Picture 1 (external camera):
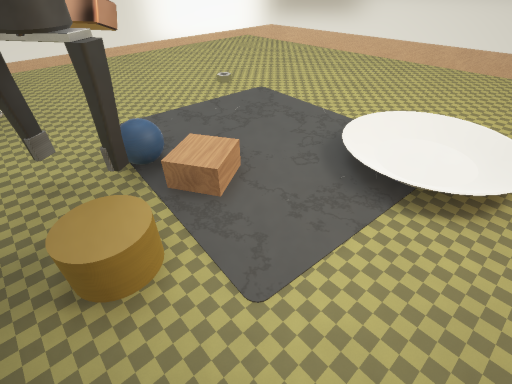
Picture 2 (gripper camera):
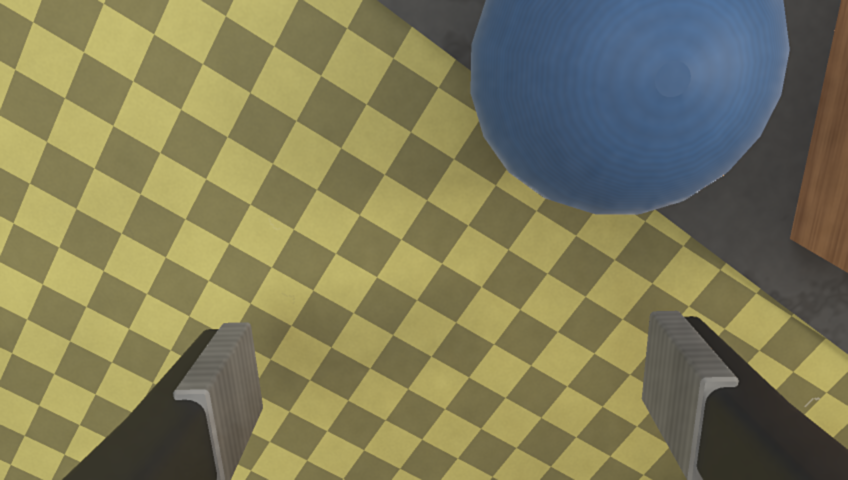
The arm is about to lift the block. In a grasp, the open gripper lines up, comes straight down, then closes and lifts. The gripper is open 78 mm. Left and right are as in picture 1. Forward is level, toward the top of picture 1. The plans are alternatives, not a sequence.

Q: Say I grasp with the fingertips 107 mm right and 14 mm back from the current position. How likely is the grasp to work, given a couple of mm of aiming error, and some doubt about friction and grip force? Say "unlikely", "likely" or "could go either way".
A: likely

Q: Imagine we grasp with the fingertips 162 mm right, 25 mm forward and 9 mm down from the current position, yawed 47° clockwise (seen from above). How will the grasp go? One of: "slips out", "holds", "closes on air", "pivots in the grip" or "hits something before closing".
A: slips out

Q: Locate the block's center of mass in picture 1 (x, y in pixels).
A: (204, 162)

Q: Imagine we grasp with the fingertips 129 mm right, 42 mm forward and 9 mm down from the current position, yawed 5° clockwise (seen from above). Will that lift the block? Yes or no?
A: Yes

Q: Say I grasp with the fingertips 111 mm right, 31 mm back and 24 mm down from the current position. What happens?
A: The fingers miss it, and close on air.

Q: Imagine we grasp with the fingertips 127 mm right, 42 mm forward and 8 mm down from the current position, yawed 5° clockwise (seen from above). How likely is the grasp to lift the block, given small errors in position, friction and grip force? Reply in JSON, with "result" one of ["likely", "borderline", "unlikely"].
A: {"result": "likely"}

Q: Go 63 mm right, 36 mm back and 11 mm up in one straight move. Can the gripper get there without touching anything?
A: Yes.

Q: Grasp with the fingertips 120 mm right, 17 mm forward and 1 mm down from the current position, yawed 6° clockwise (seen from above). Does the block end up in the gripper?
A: Yes.

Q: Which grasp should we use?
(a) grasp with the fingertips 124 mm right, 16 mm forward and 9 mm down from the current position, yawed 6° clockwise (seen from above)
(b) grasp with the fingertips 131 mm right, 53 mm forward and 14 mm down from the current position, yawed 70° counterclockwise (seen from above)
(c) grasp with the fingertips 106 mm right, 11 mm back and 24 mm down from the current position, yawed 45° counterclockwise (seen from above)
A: (a)

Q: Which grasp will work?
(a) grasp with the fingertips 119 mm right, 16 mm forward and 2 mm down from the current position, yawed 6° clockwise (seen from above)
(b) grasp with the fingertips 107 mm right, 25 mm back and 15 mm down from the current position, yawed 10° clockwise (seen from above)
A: (a)
